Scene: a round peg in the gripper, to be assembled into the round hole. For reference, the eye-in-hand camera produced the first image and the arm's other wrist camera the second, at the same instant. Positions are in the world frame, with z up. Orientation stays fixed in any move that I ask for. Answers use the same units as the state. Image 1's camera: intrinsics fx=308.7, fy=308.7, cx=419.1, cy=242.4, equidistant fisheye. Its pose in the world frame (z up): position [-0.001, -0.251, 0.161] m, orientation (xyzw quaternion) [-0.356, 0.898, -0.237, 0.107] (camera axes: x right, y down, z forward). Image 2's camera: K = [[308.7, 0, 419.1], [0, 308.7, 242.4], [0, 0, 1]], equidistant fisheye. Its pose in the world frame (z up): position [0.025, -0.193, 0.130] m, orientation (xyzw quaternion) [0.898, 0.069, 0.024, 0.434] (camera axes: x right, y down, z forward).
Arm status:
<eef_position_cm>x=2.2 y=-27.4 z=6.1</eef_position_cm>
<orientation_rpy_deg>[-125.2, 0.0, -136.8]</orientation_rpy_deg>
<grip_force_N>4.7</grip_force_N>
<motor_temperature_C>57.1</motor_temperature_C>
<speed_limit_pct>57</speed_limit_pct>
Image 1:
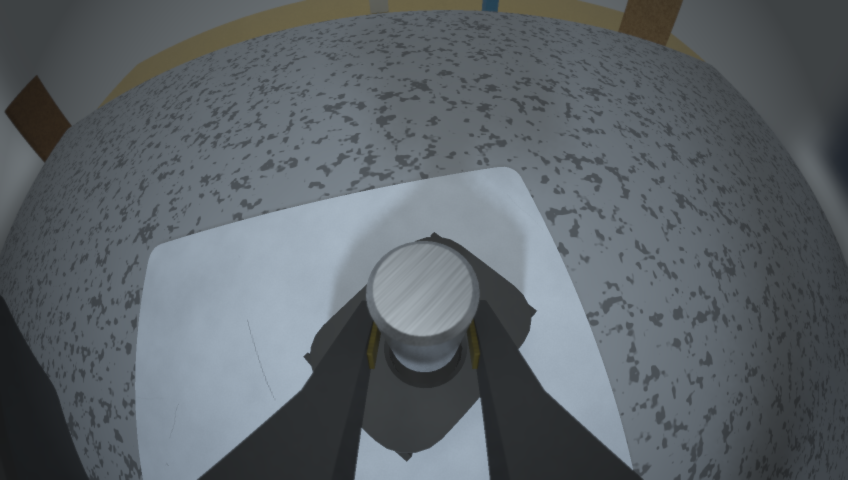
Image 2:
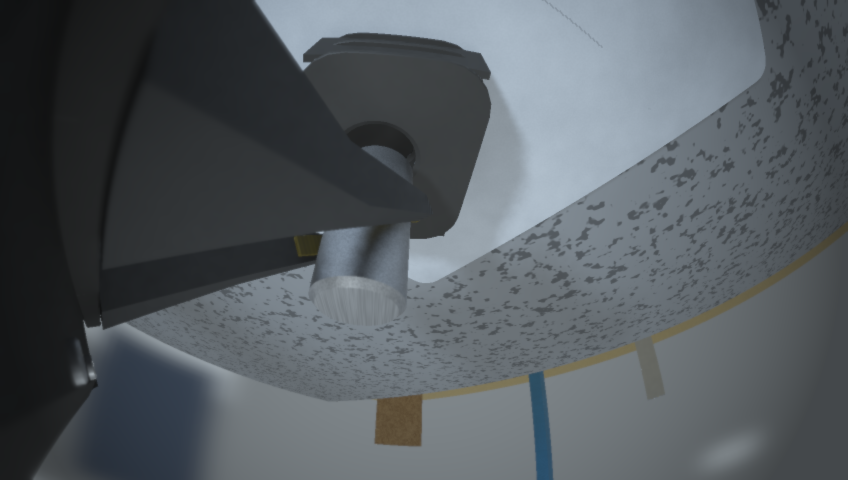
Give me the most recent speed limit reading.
57%
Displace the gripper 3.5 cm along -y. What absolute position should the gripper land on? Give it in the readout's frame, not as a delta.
x=2.2 y=-30.9 z=6.1
